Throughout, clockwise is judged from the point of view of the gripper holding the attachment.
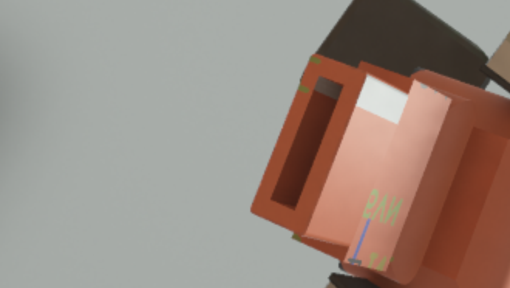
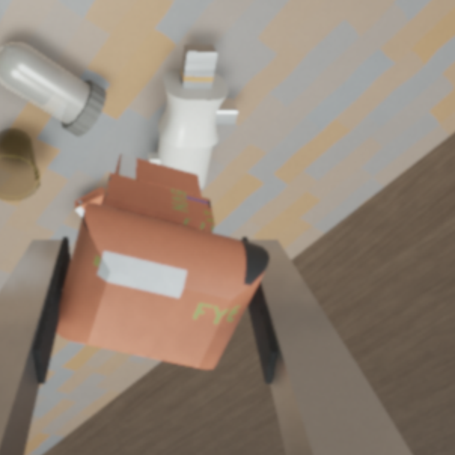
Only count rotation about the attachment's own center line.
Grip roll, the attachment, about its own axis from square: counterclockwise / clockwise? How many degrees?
Clockwise, 17°
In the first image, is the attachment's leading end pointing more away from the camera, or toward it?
Toward
